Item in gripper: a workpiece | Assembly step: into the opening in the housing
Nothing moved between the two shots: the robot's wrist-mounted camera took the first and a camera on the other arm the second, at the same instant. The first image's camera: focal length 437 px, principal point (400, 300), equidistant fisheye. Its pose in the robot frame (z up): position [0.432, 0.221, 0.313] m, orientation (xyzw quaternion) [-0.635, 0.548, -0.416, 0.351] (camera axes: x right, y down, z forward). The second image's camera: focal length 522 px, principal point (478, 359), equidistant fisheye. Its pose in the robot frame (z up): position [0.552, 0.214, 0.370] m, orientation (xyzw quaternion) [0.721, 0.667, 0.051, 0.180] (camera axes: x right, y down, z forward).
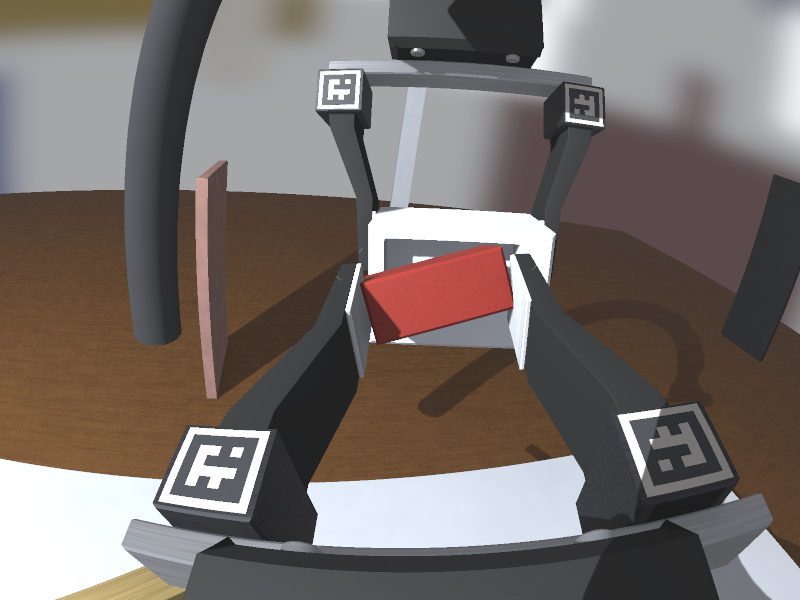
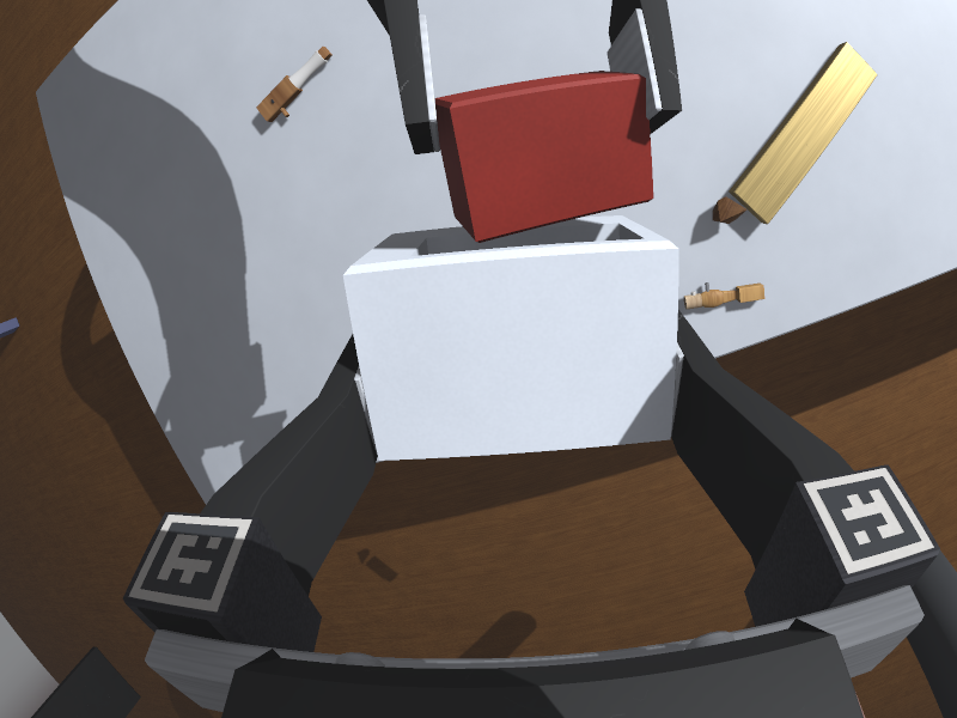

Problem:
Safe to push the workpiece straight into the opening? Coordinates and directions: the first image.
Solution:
Not yet. Tilt the workpiece's rear end 6 degrees to the left and 12 degrees further from the camera, pivoting on its leading end. Turn it 16 degrees clockwise, as seen from its rear end. Shift the workpiece 6.4 mm to the right. Then guide it straight in.
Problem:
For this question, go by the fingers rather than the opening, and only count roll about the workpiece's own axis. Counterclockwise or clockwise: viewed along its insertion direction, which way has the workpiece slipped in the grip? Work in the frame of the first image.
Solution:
It has slipped counterclockwise in the grip.
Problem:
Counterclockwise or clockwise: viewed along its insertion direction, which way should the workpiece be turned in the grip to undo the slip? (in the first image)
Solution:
It should be turned clockwise in the grip.
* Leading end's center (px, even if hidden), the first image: (431, 285)
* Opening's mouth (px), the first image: (450, 274)
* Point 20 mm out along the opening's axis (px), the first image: (454, 295)
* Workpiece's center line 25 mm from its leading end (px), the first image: (439, 295)
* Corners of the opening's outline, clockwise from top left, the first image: (384, 238), (519, 244), (512, 309), (383, 303)
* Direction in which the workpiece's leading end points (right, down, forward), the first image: [-0.01, -0.13, 0.99]
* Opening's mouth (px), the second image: (525, 236)
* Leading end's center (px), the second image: (553, 209)
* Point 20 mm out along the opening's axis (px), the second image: (517, 136)
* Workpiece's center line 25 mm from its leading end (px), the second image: (536, 87)
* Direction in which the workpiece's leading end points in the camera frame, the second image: [0.17, 0.81, 0.56]
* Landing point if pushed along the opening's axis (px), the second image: (555, 232)
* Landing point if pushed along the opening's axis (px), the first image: (431, 281)
